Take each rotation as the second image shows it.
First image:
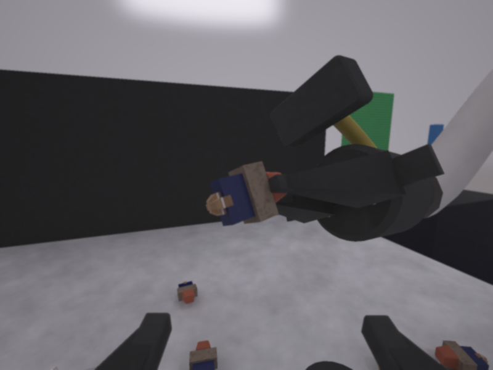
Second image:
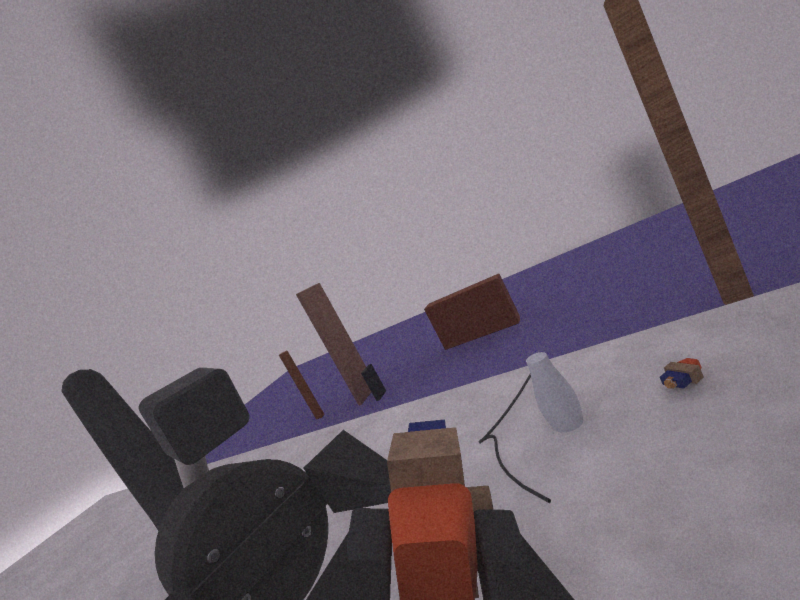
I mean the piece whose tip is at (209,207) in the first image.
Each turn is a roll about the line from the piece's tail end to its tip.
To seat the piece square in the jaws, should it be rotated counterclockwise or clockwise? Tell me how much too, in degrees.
8 degrees clockwise
